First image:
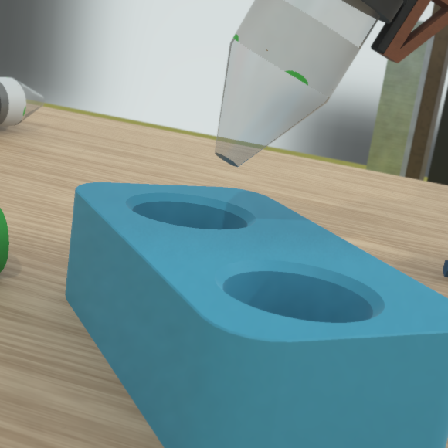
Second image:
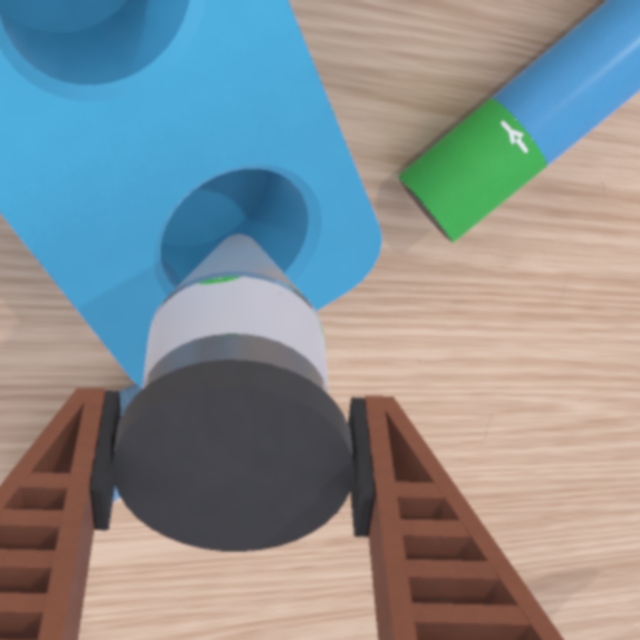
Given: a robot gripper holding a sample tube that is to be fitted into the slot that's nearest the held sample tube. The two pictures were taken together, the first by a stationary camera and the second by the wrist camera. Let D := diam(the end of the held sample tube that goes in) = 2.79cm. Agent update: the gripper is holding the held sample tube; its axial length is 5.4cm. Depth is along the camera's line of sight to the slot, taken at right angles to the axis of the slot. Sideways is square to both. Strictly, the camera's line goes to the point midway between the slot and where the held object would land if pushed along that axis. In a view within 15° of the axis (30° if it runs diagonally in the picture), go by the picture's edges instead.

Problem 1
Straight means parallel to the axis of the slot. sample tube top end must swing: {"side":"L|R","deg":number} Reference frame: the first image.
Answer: {"side":"L","deg":22}
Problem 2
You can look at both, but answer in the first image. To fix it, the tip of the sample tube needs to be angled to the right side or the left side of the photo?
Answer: It needs to be angled to the right side.
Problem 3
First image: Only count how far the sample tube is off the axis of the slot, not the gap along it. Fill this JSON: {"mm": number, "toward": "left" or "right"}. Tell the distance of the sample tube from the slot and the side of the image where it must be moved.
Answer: {"mm": 7.3, "toward": "left"}
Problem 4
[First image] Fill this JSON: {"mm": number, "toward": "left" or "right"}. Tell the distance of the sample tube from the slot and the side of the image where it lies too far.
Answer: {"mm": 7.3, "toward": "right"}
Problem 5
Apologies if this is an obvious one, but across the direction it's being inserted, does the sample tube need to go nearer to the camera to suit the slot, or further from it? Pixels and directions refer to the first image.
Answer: further
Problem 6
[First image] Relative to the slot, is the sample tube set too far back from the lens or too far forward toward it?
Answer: Too far forward toward the lens, 11.5 mm.
